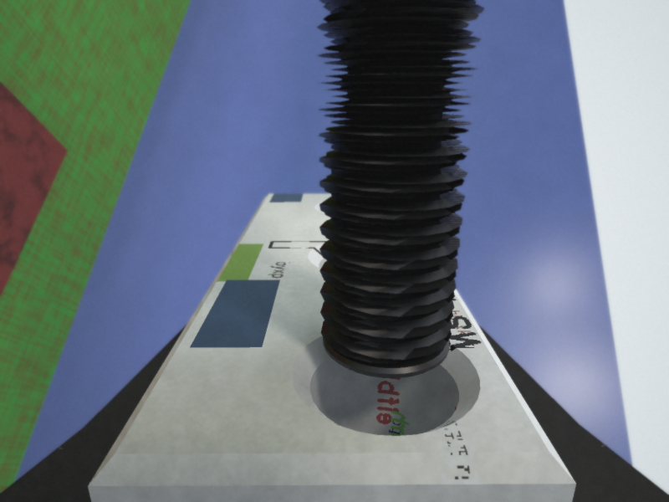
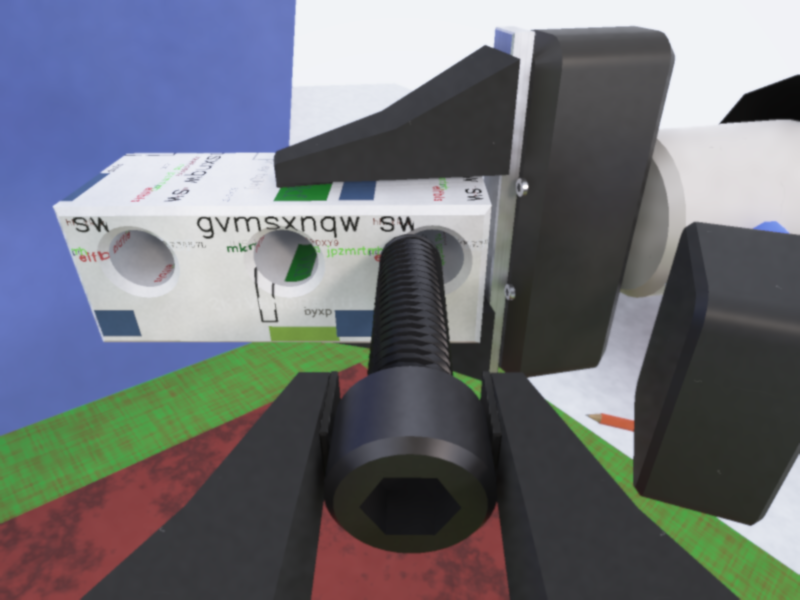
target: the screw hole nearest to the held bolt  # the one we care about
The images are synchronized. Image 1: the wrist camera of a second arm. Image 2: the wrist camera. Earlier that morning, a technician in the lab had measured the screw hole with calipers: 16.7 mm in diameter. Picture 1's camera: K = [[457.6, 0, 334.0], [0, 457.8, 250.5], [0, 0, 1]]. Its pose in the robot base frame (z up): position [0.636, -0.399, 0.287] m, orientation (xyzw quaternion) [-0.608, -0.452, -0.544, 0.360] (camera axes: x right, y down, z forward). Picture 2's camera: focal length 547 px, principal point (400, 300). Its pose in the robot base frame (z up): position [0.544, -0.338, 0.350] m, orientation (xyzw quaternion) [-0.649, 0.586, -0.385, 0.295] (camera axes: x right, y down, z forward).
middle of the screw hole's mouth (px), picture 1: (384, 369)
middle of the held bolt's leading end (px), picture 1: (384, 343)
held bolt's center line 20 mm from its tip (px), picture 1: (391, 182)
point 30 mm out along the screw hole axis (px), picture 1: (395, 85)
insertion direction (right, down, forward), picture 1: [0.00, 0.94, 0.34]
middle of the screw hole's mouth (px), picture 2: (431, 262)
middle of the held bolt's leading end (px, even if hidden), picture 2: (410, 260)
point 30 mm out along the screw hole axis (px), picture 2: (436, 331)
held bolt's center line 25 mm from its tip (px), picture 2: (410, 316)
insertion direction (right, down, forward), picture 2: [0.02, -0.53, 0.84]
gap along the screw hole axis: 0 mm
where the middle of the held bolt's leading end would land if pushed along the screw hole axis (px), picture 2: (410, 260)
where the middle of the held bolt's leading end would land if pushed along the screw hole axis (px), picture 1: (384, 344)
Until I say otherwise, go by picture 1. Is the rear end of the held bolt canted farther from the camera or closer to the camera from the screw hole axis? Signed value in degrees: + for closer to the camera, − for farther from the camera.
0
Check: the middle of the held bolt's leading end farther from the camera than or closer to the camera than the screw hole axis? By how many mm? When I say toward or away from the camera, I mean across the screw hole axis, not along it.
5 mm farther
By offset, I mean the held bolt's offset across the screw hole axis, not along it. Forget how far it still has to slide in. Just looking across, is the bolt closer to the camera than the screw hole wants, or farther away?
farther away
